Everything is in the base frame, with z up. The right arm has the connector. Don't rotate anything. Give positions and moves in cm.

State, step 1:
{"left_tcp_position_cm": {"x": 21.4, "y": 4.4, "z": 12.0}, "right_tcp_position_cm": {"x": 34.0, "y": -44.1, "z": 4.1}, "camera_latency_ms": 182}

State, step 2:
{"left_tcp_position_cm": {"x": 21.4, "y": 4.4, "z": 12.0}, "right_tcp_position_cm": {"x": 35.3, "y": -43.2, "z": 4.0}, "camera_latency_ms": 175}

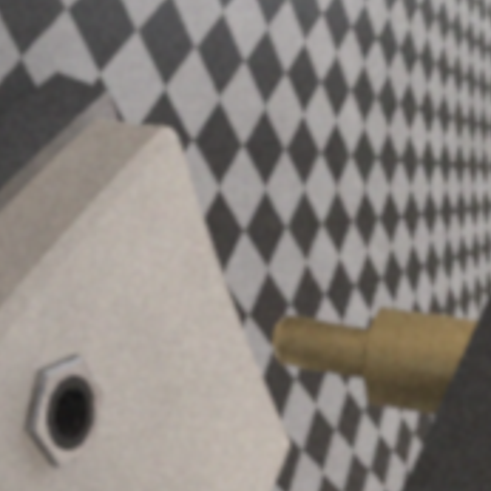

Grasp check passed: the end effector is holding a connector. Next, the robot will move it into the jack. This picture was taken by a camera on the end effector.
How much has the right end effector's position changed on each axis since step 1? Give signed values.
{"x": 1.3, "y": 0.9, "z": -0.1}

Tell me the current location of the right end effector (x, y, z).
{"x": 35.3, "y": -43.2, "z": 4.0}

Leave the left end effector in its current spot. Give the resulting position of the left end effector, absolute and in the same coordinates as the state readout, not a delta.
{"x": 21.4, "y": 4.4, "z": 12.0}
